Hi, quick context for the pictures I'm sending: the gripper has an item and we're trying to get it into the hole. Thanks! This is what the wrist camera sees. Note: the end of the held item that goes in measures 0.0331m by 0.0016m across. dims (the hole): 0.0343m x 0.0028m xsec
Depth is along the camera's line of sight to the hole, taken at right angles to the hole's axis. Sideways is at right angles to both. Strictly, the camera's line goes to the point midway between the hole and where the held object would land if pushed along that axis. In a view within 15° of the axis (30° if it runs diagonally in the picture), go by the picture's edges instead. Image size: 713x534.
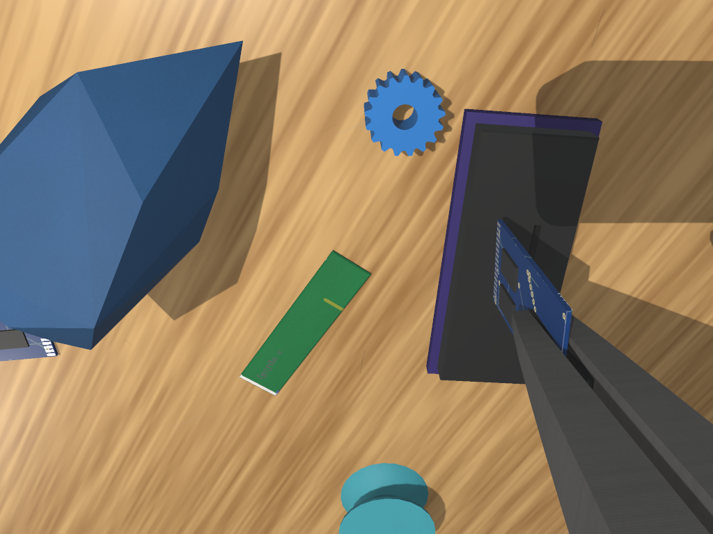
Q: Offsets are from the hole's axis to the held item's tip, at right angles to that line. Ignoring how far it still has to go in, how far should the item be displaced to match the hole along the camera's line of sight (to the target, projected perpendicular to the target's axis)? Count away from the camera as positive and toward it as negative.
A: +15 mm
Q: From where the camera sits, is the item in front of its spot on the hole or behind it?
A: in front
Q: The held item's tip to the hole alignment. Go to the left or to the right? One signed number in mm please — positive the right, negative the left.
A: 10
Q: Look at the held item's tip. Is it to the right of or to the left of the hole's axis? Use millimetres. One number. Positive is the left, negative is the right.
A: 10
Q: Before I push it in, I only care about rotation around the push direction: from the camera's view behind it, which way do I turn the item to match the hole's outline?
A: Clockwise
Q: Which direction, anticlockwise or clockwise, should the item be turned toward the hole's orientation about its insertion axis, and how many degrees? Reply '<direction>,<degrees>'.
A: clockwise,7.5
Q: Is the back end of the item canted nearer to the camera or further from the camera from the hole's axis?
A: Further
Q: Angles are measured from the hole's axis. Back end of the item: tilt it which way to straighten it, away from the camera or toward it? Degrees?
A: Toward the camera, 2.8°
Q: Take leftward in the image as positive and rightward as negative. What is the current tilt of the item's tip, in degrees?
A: 3.2°
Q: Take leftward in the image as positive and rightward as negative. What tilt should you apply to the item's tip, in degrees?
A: -3.2°
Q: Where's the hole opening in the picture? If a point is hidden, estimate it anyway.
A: (529, 265)
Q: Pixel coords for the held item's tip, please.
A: (497, 260)
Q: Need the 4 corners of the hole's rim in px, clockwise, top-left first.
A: (534, 224), (541, 225), (524, 303), (517, 302)
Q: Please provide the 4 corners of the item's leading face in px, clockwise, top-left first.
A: (497, 219), (501, 219), (497, 299), (493, 299)
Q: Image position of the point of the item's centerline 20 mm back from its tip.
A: (514, 287)
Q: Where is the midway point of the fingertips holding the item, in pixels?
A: (535, 313)
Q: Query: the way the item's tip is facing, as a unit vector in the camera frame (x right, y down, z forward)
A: [-0.09, -0.45, 0.89]
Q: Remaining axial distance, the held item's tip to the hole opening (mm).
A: 12 mm
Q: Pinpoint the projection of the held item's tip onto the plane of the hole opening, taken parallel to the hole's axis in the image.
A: (490, 246)
